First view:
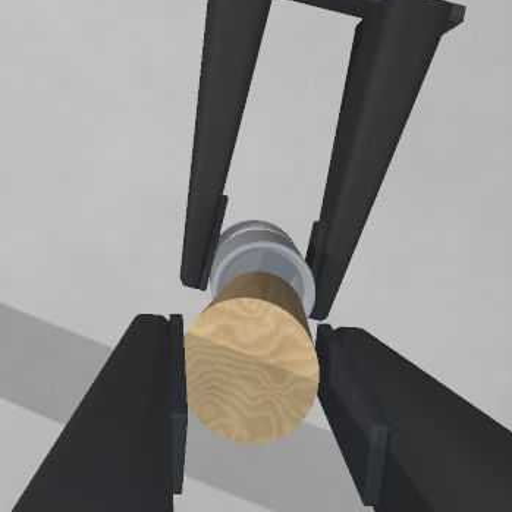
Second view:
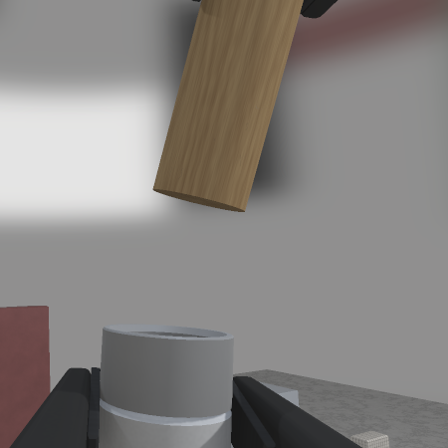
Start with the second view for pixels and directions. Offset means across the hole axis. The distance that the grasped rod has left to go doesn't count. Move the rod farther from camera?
Yes

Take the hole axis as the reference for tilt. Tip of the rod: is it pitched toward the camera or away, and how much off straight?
Away, 8°

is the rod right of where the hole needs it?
yes

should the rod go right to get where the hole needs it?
no

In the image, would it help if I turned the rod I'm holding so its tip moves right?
Yes

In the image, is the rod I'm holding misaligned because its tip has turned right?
No
